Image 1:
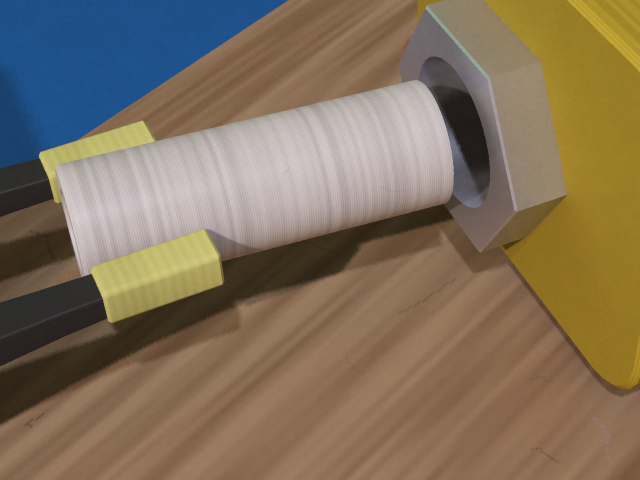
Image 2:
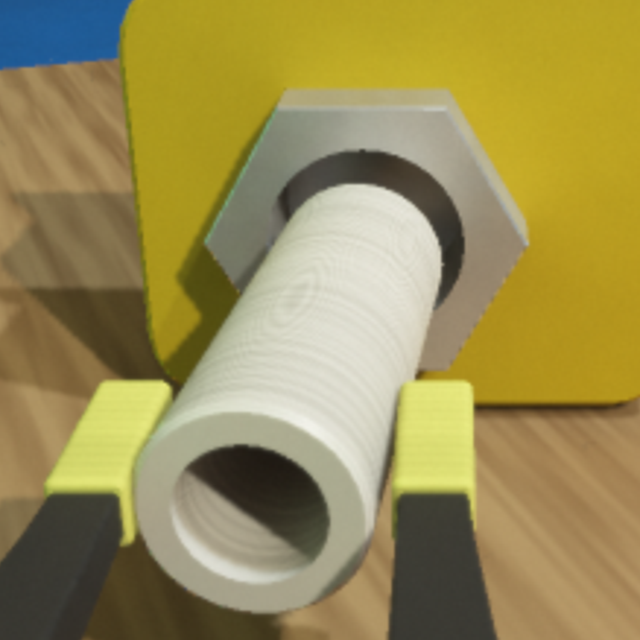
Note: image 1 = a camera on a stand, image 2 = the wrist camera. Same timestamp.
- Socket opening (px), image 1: x=452, y=132
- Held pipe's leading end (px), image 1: x=428, y=142
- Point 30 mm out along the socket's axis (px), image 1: x=295, y=182
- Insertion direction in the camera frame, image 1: [0.92, -0.30, 0.25]
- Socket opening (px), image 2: x=365, y=245
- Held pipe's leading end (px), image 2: x=360, y=262
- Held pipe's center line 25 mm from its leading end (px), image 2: x=328, y=337
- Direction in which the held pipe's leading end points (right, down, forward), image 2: [0.09, -0.38, 0.92]
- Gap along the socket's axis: 4.5 mm
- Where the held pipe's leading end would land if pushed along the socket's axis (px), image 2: x=363, y=250
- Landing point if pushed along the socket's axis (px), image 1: x=451, y=135
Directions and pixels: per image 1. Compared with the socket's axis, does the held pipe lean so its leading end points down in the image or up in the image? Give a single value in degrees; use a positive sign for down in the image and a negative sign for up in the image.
+3
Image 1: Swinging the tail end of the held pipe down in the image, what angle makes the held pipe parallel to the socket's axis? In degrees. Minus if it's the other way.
+3
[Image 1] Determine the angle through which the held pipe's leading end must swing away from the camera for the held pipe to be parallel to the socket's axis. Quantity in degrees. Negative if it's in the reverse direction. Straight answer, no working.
+2
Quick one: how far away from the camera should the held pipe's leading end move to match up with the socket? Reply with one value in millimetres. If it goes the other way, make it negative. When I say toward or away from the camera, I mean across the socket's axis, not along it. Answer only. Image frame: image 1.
-0.7
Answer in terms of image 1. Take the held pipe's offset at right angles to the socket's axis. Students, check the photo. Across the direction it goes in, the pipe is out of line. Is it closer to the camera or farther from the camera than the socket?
Farther
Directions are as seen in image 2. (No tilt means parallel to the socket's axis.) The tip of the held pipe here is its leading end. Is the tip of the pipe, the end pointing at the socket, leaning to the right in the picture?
Yes
